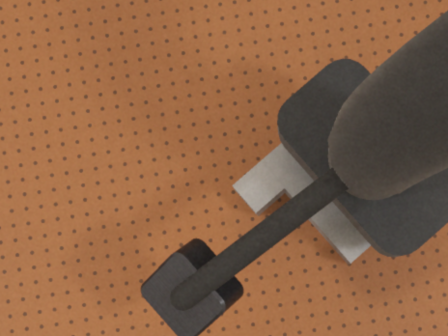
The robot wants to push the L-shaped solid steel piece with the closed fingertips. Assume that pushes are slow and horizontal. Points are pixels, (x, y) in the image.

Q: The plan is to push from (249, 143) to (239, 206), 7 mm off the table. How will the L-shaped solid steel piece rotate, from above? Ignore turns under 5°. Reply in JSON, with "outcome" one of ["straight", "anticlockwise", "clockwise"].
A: {"outcome": "anticlockwise"}
